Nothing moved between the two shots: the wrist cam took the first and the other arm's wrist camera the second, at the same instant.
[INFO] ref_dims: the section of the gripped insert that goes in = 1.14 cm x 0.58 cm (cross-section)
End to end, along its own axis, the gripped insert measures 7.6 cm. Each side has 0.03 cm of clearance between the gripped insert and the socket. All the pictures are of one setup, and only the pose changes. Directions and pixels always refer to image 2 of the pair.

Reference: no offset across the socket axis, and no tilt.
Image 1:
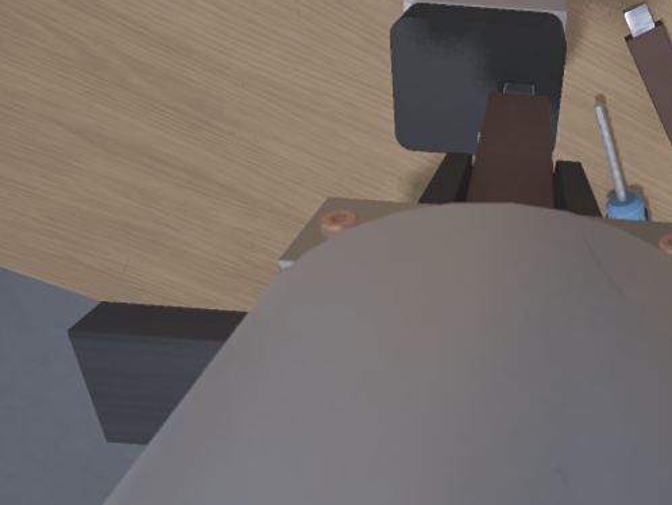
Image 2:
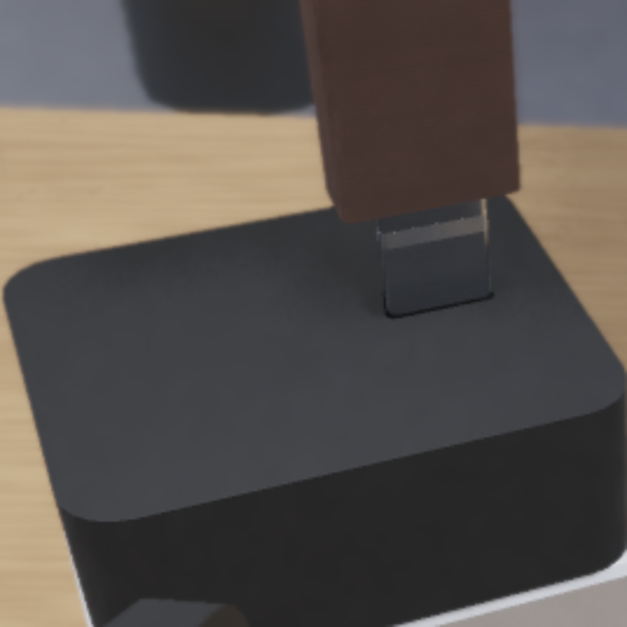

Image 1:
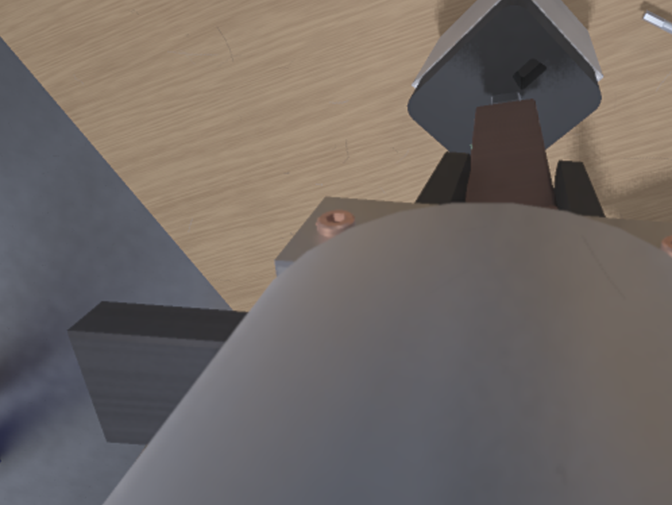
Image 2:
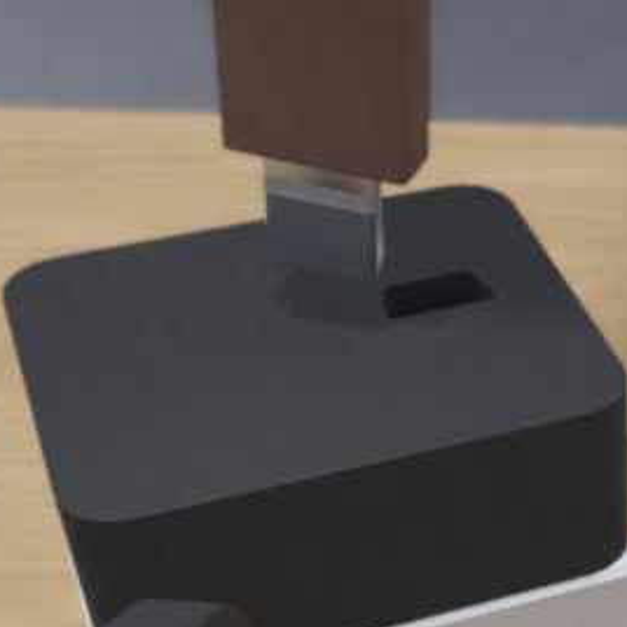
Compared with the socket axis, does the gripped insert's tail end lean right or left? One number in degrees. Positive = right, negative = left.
5

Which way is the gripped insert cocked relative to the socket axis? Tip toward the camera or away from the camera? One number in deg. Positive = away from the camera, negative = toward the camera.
-1

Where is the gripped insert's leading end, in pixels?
[330, 261]

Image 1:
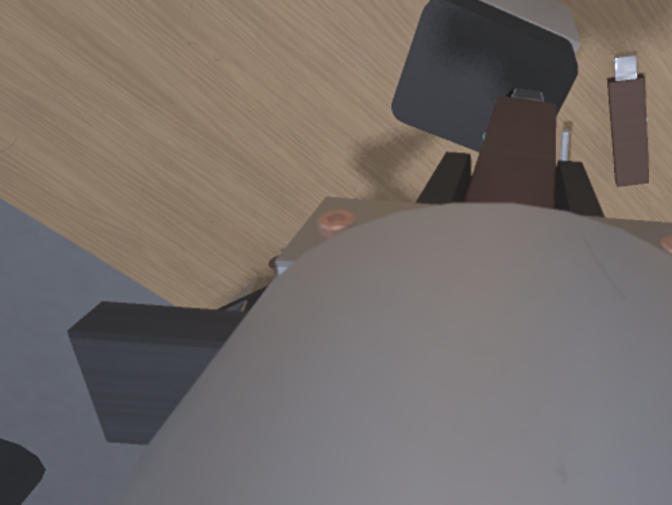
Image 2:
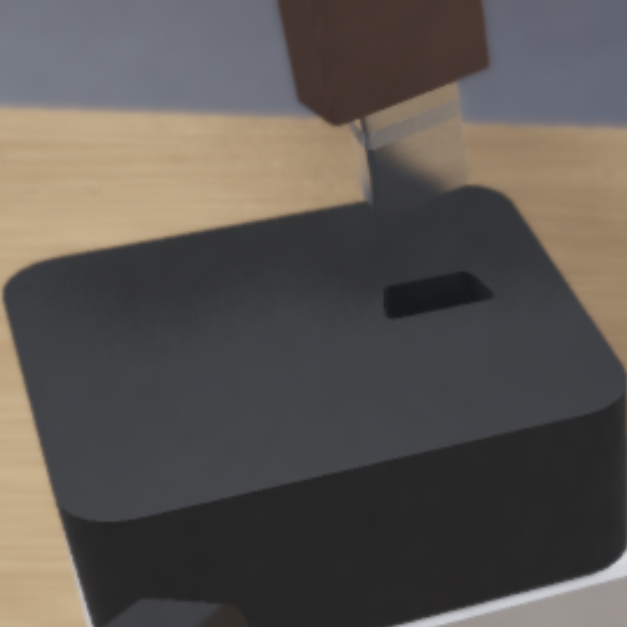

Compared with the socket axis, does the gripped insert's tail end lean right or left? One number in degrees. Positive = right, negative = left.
-3

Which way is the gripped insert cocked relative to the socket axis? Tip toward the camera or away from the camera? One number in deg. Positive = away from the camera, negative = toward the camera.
1

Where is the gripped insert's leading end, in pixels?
[412, 191]

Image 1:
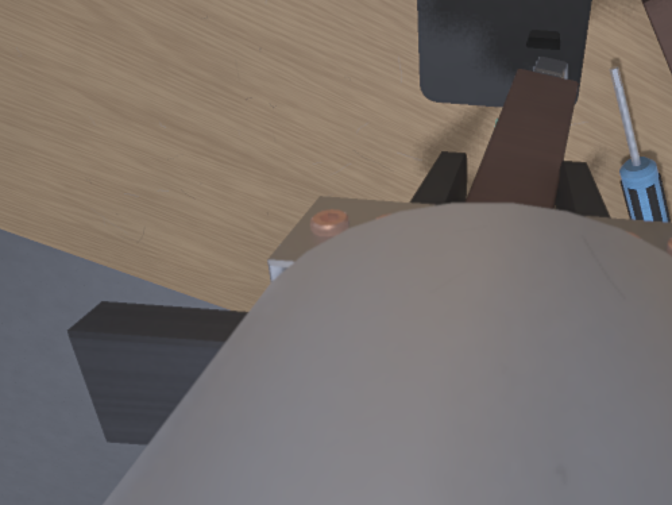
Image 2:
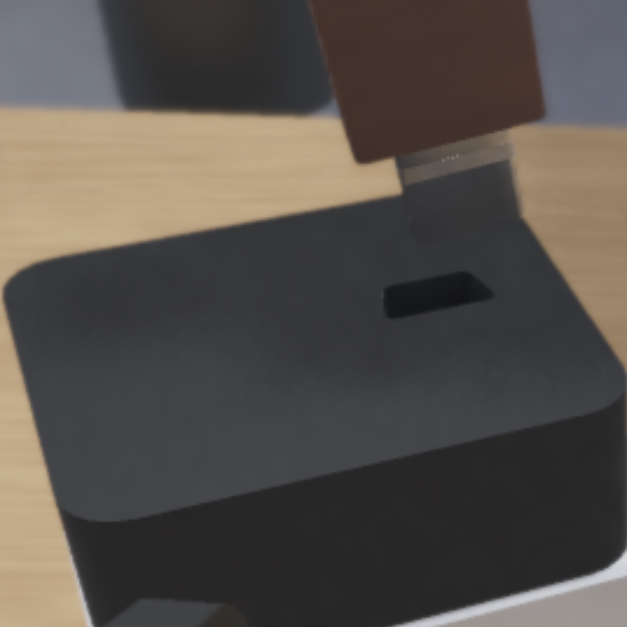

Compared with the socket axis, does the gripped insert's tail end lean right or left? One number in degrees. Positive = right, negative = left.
-6

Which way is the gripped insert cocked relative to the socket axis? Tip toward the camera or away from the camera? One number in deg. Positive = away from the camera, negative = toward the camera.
11

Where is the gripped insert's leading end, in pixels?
[465, 215]
